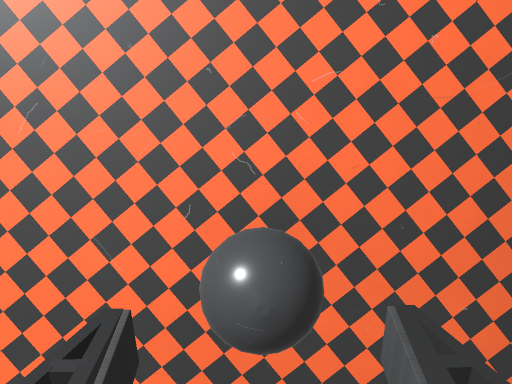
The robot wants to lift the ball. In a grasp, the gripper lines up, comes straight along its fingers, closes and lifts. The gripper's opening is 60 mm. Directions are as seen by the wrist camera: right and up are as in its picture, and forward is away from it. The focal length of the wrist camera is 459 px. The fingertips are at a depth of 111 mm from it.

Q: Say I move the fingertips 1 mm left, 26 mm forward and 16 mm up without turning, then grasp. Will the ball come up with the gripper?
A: Yes.

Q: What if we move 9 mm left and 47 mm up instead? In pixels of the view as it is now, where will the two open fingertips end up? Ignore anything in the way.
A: [96, 143] and [344, 140]

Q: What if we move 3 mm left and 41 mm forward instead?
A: [159, 297] and [340, 295]

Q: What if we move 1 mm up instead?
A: [135, 333] and [383, 330]
